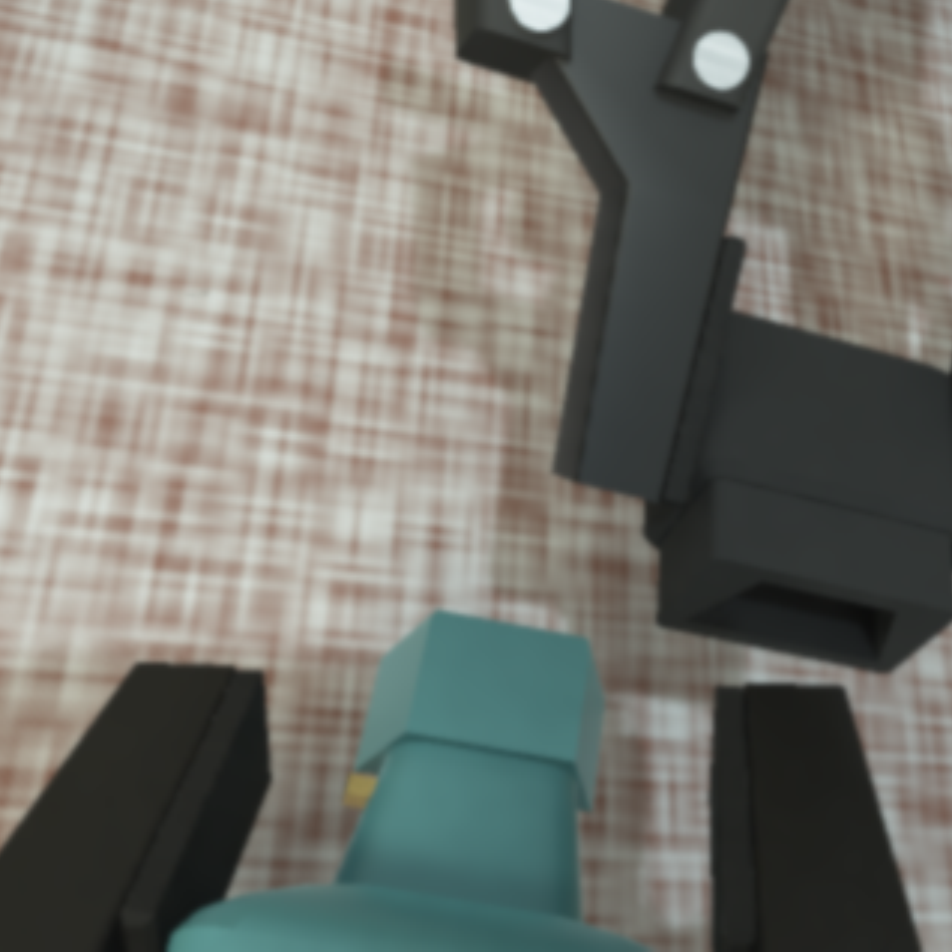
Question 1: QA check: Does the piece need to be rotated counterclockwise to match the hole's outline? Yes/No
No

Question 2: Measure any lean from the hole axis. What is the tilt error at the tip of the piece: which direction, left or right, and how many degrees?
Right, 3°

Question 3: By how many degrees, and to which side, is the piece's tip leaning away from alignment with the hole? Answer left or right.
3 degrees, right

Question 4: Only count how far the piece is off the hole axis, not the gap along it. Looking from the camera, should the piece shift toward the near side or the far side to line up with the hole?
Far side

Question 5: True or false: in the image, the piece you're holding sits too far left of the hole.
True

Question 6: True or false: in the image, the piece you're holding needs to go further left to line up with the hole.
False
